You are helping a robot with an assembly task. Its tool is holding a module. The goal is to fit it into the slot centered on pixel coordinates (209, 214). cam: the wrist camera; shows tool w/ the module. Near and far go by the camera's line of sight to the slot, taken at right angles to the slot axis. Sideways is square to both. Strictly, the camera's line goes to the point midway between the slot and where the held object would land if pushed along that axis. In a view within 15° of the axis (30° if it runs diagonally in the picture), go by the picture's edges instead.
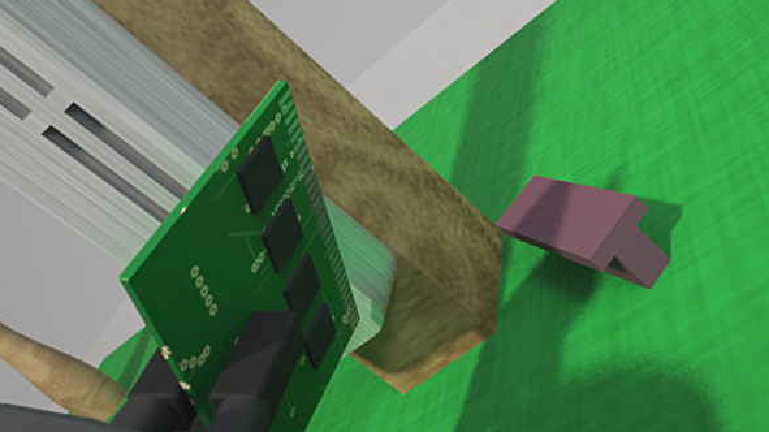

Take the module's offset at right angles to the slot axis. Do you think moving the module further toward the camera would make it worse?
Yes
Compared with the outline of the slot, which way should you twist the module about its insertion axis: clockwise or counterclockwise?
Twist it counterclockwise.
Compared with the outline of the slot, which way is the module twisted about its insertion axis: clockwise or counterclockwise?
It's twisted clockwise.
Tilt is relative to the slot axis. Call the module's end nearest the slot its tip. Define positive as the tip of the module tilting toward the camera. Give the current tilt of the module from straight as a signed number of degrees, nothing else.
16
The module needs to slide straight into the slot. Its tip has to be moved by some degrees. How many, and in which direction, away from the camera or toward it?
16 degrees, away from the camera.
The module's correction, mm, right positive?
-19 mm
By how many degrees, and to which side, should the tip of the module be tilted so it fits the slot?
6° to the left
